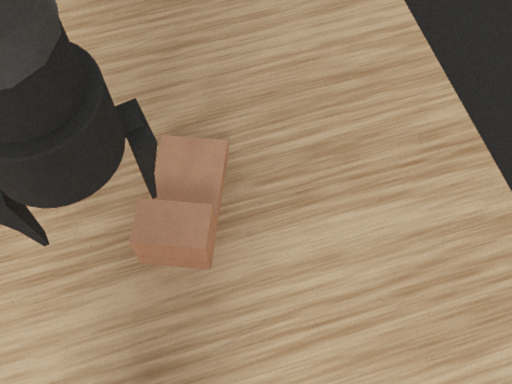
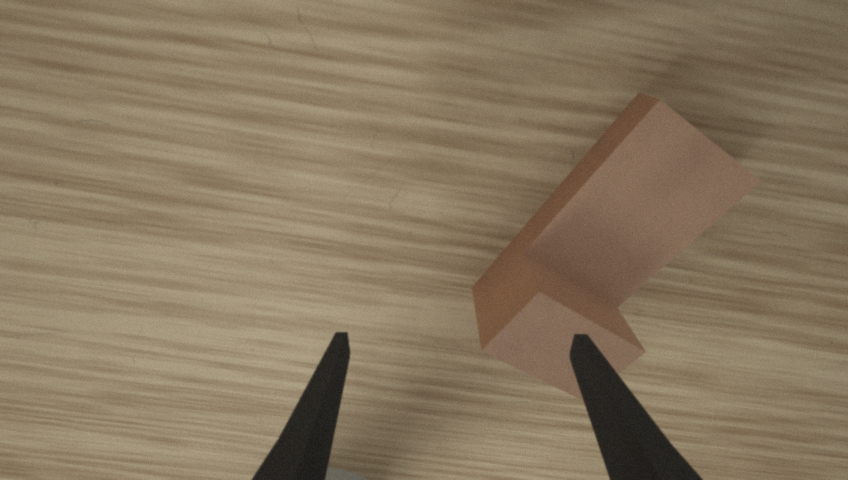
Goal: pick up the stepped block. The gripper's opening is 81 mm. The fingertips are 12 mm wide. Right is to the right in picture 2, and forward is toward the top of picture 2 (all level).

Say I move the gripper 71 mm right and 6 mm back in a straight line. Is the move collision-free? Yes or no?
Yes
